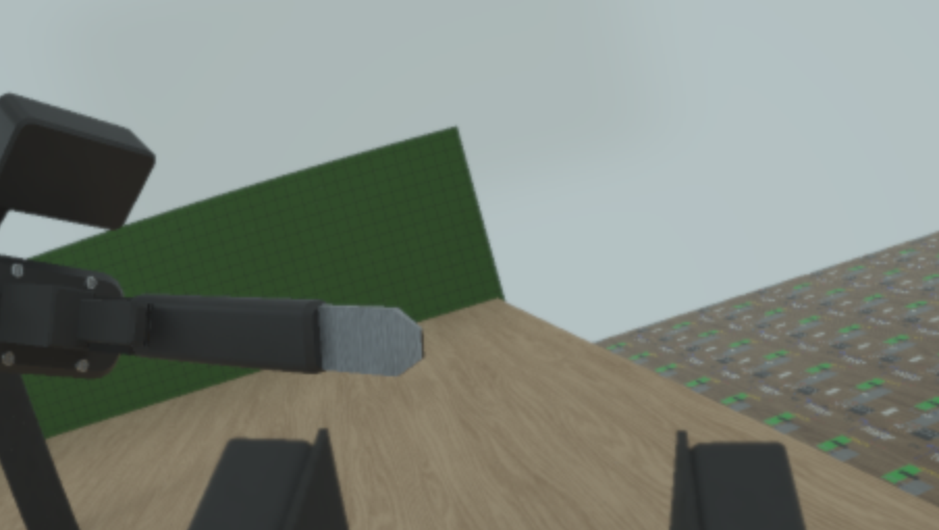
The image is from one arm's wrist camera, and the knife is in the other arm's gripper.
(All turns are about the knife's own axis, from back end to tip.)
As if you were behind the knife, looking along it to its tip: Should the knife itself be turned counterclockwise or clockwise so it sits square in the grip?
Counterclockwise

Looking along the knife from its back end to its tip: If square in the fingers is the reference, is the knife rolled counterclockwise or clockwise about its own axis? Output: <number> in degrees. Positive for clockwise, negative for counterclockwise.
14.8
